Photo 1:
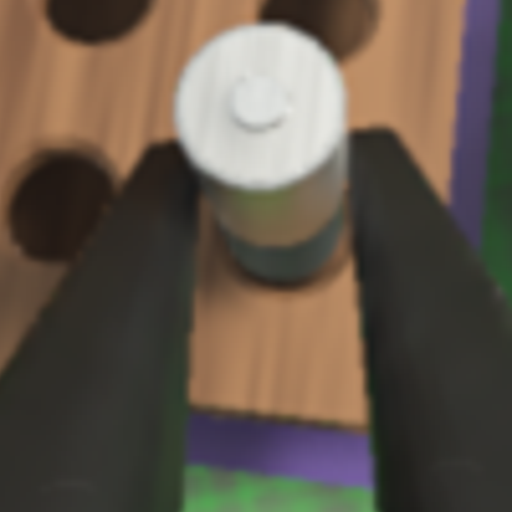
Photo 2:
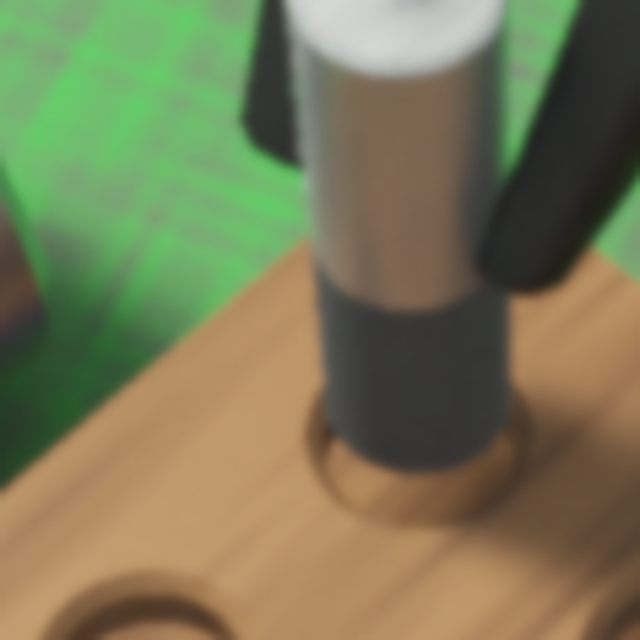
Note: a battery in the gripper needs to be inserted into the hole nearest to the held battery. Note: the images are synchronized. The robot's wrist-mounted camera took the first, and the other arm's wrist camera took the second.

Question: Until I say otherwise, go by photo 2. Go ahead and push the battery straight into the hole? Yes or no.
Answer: Yes. It's lined up and straight, so guide it straight in.
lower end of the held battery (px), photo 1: (283,220)
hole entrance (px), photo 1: (285,229)
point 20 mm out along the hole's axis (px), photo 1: (278,193)
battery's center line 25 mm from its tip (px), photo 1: (273,173)
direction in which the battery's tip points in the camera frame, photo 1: [0.05, 0.28, 0.96]
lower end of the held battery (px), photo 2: (418,398)
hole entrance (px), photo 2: (419,433)
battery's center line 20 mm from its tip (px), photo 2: (411,248)
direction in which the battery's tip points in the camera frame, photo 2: [-0.01, 0.45, 0.89]
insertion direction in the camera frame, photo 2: [-0.01, 0.45, 0.90]
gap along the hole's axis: 5.2 mm
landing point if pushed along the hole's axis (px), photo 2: (419,433)
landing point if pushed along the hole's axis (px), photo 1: (285,229)
